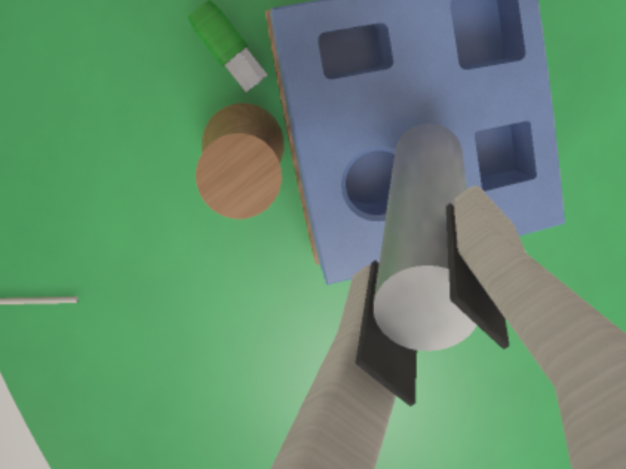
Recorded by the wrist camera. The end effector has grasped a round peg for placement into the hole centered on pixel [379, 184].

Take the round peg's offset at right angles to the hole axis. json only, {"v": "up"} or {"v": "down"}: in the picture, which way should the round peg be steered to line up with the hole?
{"v": "down"}

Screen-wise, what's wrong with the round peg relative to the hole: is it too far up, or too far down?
It's too far up on the screen.

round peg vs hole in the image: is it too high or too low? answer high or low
high

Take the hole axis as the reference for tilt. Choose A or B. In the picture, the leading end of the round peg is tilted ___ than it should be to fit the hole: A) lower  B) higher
B

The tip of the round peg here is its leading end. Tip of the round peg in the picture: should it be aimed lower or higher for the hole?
lower

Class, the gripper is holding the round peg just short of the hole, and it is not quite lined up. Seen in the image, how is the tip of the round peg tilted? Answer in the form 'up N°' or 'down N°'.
up 13°

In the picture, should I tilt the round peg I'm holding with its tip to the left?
Yes

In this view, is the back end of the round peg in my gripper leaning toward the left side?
Yes

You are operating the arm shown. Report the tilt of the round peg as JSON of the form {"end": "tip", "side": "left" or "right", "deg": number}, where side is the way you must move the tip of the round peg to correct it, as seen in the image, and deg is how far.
{"end": "tip", "side": "left", "deg": 16}

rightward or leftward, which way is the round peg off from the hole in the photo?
rightward

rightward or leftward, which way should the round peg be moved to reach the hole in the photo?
leftward
